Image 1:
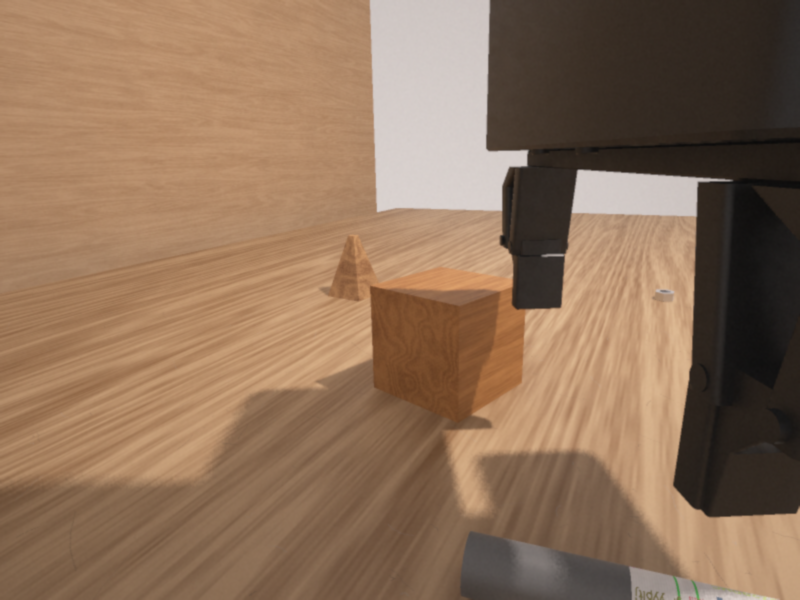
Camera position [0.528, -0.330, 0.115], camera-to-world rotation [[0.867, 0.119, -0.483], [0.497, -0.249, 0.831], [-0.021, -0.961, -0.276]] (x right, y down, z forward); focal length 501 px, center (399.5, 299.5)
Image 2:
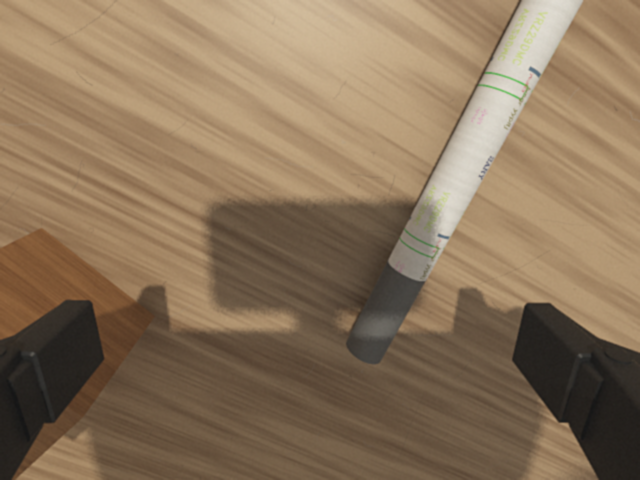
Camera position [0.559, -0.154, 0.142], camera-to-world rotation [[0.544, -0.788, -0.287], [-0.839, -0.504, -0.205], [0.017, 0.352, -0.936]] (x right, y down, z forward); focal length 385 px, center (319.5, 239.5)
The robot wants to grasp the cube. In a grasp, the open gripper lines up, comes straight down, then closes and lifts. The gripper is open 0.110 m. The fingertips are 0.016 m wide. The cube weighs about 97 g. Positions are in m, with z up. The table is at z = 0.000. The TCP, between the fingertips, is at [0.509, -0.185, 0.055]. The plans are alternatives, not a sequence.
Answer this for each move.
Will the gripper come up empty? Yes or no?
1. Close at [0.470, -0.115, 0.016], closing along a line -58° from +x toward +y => Yes
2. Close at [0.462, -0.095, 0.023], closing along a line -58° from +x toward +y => Yes
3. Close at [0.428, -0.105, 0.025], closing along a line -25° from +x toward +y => No
